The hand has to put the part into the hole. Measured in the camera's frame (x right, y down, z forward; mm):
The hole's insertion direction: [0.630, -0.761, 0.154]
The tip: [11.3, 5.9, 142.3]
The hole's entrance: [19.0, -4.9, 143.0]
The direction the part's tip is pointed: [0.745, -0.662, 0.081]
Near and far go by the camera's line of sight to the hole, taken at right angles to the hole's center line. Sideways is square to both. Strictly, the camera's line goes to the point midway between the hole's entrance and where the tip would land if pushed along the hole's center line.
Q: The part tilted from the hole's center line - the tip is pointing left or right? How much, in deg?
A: right, 9°

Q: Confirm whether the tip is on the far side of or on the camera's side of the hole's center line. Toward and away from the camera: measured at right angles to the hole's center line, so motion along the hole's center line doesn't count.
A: far side

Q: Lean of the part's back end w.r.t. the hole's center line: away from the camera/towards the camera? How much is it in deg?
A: away, 3°

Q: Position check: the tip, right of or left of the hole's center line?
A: right
